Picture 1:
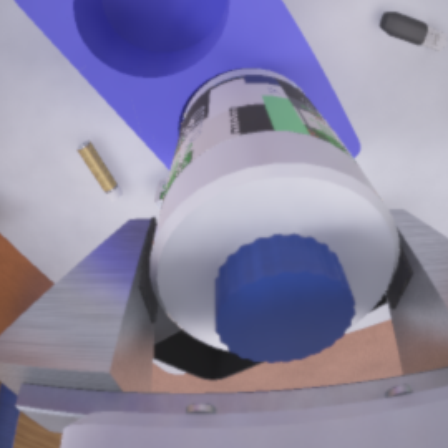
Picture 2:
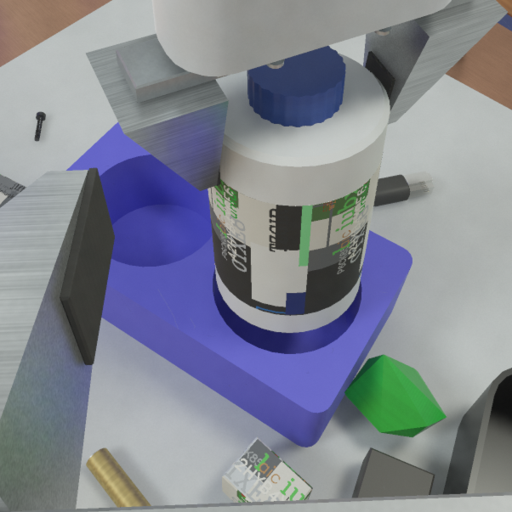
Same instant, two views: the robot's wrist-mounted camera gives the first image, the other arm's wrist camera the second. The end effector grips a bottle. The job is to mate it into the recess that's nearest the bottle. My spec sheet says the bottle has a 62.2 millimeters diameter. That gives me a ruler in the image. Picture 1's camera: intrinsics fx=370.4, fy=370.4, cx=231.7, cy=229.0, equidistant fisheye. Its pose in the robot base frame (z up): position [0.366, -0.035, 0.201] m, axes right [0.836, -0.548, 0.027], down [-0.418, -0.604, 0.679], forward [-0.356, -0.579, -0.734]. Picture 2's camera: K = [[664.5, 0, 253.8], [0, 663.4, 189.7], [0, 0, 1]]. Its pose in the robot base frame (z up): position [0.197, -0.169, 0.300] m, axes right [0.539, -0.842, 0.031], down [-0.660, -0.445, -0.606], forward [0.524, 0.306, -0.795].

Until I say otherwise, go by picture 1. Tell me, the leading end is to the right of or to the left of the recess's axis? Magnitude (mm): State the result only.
1 mm right
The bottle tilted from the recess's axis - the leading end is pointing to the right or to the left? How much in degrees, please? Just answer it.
1 degree left
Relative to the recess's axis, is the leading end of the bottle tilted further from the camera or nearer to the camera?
Further
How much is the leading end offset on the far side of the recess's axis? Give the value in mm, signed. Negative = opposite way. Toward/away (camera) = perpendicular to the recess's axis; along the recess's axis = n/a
-2
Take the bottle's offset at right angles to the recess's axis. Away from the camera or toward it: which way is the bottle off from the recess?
toward
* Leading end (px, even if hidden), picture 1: (250, 133)
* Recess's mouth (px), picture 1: (247, 133)
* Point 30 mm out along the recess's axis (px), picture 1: (251, 167)
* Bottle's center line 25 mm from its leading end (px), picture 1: (254, 156)
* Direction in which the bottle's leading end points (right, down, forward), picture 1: [-0.03, -0.59, 0.81]
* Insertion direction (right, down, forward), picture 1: [-0.03, -0.68, 0.73]
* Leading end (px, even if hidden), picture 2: (287, 272)
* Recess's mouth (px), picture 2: (287, 283)
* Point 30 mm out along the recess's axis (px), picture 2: (292, 246)
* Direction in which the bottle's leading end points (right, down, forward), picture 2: [0.01, 0.69, 0.73]
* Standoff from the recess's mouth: 5 mm
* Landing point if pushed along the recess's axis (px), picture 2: (286, 278)
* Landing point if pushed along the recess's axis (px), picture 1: (249, 128)
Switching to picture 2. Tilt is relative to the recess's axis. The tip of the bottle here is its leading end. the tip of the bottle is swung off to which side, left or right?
right
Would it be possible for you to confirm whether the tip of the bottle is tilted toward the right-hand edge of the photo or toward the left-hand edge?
It is tilted toward the right-hand edge.
